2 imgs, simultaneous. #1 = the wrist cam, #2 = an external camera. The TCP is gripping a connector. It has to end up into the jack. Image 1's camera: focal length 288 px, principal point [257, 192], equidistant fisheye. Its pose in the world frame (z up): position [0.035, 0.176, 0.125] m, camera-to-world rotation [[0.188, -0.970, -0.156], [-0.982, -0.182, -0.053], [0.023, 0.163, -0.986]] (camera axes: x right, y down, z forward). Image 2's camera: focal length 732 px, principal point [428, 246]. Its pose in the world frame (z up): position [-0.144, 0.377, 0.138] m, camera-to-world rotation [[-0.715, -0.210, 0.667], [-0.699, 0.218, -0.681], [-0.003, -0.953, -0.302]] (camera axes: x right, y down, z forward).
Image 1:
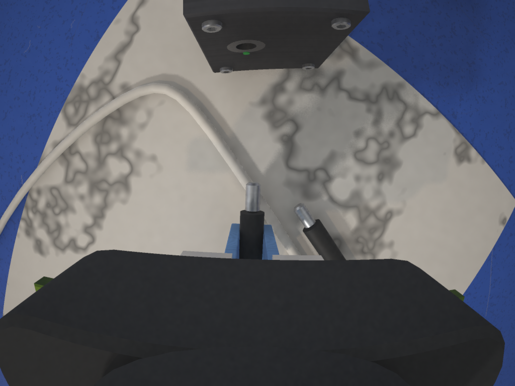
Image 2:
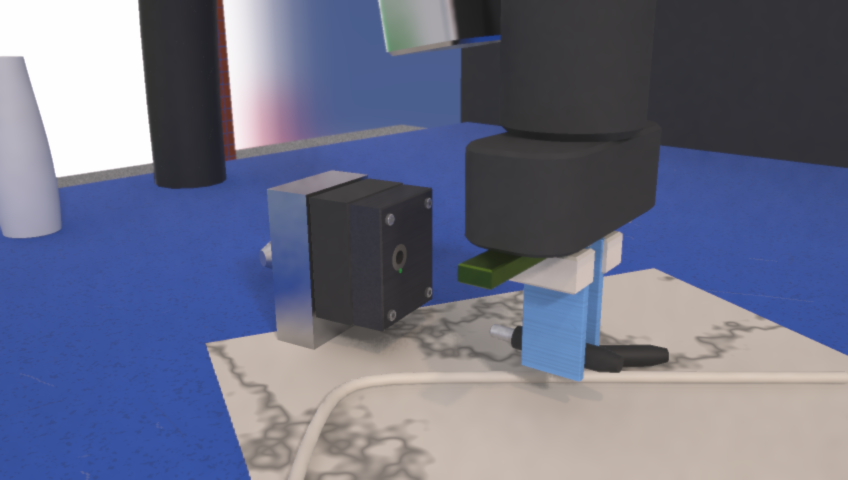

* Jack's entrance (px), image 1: [246, 46]
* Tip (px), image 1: [253, 182]
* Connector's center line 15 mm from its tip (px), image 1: [251, 222]
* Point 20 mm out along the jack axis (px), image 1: [250, 113]
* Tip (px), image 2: [492, 330]
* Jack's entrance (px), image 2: [399, 257]
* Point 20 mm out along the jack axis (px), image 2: [442, 265]
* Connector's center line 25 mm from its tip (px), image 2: [549, 345]
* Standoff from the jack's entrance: 42.4 mm
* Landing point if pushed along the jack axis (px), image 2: [399, 309]
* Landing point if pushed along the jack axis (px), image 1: [246, 67]

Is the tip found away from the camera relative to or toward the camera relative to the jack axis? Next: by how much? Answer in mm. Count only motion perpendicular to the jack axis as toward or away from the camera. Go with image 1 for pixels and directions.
22.9 mm away

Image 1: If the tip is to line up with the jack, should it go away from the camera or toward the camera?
Toward

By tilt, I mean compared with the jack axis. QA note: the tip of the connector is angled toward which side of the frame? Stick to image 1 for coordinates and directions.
Right

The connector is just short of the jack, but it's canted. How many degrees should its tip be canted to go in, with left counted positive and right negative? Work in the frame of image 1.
+6°

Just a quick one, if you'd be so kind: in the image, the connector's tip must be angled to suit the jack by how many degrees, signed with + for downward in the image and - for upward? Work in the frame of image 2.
+2°

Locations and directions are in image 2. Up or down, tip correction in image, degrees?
Down 2°

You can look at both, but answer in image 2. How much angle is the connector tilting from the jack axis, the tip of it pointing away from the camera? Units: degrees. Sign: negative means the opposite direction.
6

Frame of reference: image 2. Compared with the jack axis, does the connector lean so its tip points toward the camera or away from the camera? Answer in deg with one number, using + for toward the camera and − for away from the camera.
-6
